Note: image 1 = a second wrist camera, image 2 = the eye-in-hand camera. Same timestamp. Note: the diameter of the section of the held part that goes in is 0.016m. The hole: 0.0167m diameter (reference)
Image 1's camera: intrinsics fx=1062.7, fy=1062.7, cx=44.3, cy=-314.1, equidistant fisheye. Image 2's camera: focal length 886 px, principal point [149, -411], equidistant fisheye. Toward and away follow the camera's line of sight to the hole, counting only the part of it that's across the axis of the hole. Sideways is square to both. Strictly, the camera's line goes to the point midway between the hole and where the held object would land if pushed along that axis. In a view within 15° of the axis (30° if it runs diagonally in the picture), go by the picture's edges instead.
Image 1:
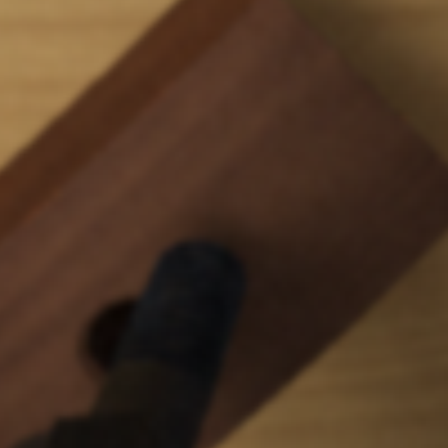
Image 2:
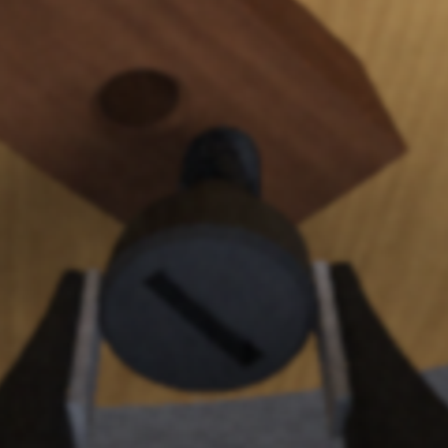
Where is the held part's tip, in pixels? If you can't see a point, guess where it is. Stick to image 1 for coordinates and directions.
[201, 273]
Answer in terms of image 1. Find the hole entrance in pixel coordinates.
[135, 343]
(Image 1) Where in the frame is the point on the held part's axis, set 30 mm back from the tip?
[156, 395]
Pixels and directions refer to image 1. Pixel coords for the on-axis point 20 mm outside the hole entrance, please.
[153, 398]
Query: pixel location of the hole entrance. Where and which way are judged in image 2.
[140, 104]
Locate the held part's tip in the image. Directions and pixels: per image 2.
[222, 158]
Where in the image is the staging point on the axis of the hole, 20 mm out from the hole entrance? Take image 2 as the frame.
[152, 171]
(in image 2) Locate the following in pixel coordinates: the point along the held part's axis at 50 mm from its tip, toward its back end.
[210, 266]
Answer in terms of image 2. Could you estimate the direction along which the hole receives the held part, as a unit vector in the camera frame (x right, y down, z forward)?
[-0.12, -0.15, 0.98]
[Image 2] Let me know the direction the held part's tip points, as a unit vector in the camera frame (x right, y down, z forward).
[0.11, 0.27, 0.96]
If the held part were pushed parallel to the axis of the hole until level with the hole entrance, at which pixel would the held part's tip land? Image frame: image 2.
[216, 134]
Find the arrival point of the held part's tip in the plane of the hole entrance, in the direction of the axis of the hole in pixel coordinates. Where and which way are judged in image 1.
[192, 255]
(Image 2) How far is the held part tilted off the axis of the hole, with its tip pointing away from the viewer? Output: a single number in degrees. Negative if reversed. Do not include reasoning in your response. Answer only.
26
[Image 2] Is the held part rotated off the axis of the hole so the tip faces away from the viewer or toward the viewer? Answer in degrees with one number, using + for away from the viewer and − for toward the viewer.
26
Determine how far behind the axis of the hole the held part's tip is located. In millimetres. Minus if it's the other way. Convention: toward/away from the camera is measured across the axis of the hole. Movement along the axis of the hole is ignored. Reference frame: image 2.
13.3
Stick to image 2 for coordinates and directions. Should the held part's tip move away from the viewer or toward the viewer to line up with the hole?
toward
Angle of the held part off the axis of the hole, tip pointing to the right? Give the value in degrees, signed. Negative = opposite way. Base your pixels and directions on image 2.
8
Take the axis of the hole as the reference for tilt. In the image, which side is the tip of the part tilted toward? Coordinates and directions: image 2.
Right
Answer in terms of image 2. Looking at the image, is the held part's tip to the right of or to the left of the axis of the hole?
right
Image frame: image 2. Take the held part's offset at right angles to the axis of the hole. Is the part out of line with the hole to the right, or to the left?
right
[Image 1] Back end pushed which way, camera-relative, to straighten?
Toward the camera.
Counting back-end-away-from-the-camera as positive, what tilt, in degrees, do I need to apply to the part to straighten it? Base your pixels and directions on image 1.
-6 degrees
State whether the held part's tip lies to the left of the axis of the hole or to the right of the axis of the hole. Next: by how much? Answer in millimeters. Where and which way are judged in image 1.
right, 14.7 mm
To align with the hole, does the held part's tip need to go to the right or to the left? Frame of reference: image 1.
left
